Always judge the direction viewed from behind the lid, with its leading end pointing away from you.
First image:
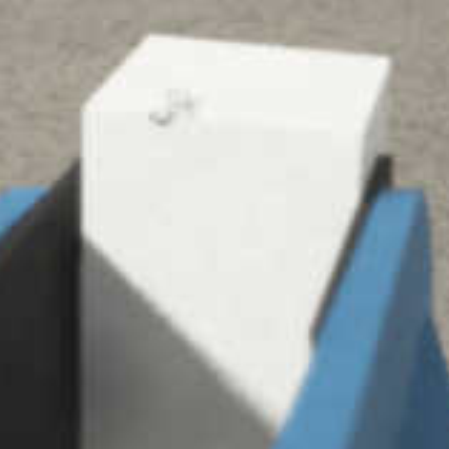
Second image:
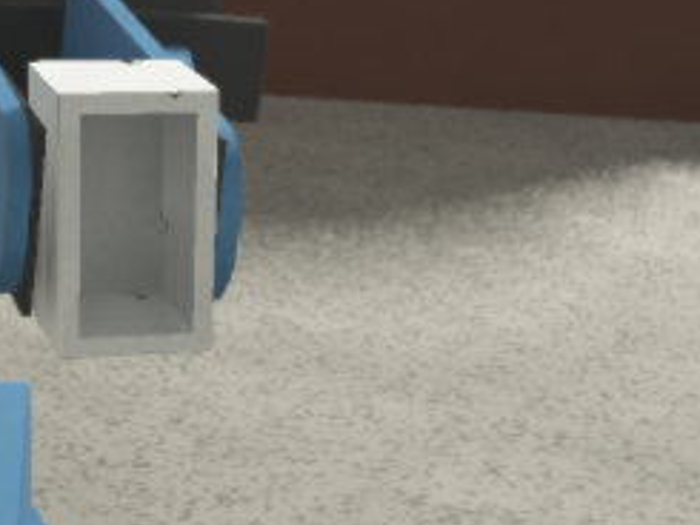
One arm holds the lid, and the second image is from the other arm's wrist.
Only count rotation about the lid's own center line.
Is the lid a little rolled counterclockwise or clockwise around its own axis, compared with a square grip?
clockwise
